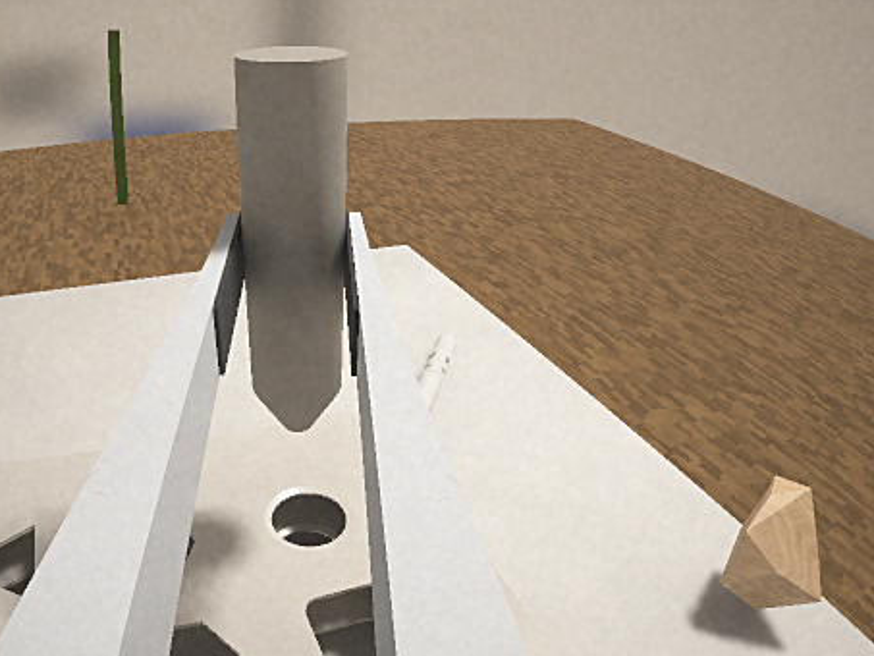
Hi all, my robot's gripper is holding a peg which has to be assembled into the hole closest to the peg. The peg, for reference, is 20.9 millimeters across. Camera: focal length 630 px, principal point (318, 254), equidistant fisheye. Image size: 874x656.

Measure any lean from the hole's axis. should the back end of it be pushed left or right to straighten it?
right
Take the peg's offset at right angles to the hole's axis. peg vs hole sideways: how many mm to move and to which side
4 mm, right
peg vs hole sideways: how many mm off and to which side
4 mm, left
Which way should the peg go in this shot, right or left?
It should go right.
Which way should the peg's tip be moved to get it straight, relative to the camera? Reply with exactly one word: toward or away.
toward
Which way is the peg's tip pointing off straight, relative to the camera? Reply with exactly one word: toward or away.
away
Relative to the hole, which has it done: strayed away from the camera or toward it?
toward
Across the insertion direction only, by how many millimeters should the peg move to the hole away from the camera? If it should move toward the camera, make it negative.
+5 mm
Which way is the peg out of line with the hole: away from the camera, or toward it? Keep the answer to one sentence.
It is out of line toward the camera.
